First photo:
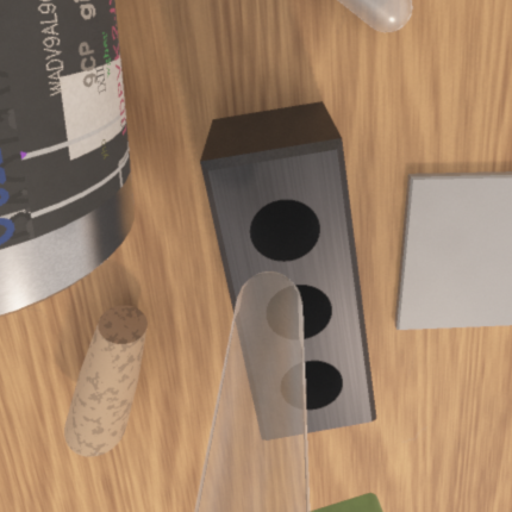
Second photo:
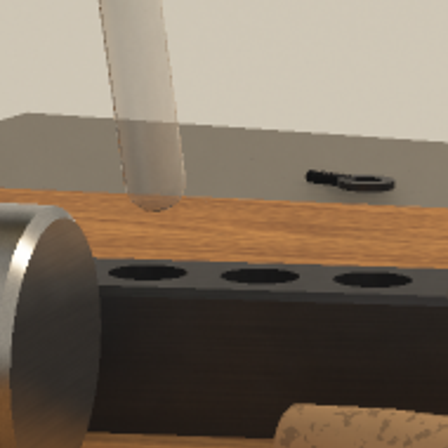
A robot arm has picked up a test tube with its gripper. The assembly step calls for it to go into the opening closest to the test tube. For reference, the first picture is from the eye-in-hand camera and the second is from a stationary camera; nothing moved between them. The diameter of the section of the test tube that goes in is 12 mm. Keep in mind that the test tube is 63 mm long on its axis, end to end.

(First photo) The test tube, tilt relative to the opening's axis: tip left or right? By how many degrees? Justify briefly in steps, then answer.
Tip at (270, 287)
30 mm back along its center line: (258, 436)
If it were straight, that would be at (278, 458)
The difference has a component of 17.7 px left
At about 8.03 px/mm, that's 17.7 / 8.03 = 2.2 mm
Its back end leans asin(2.2 / 30) = 4° that way, so its tip points right
Answer: 4 degrees right

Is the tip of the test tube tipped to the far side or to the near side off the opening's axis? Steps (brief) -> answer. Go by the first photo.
Tip at (270, 287)
30 mm back along its center line: (258, 436)
If it were straight, that would be at (278, 458)
The difference has a component of 21.5 px to the near side
At about 5.99 px/mm, that's 21.5 / 5.99 = 3.6 mm
Its back end leans asin(3.6 / 30) = 7° that way, so its tip points to the far side
Answer: Far side

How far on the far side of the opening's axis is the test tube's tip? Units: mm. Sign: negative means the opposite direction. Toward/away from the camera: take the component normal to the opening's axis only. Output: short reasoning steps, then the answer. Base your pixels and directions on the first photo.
The first photo: tip at (270, 287), opening at (285, 231)
The second photo: tip at (159, 210), opening at (147, 272)
Let g be the gap along the axis, d the offset away from the first photo's camera, and s the offset to the right in the first photo
s ≈ -3.9 mm
In the first photo it looks 10.0 mm out along the axis: 0.56 g + 0.83 d + 0.03 s = 10.0
In the second photo it looks 12.2 mm out along the axis: 0.98 g - 0.05 d + 0.19 s = 12.2
Solving: g = 13.4 mm, d = 3.2 mm
Answer: 3.2
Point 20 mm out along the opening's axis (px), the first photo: (292, 297)
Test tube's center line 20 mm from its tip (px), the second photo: (145, 111)
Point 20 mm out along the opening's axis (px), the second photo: (147, 173)
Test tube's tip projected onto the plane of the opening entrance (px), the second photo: (159, 277)
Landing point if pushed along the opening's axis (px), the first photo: (268, 245)

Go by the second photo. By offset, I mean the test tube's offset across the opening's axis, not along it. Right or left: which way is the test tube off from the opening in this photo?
It's off to the right.

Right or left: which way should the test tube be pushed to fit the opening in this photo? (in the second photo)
It should be pushed to the left.
